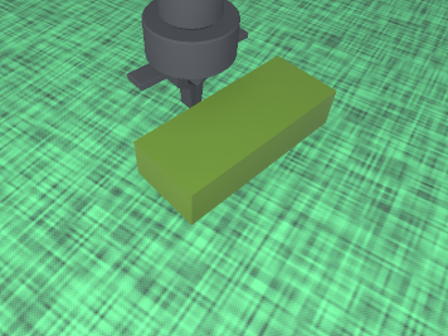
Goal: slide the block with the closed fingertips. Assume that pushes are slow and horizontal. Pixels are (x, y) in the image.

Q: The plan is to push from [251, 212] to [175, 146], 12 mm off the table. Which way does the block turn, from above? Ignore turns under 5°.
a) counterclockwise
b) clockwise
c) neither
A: b
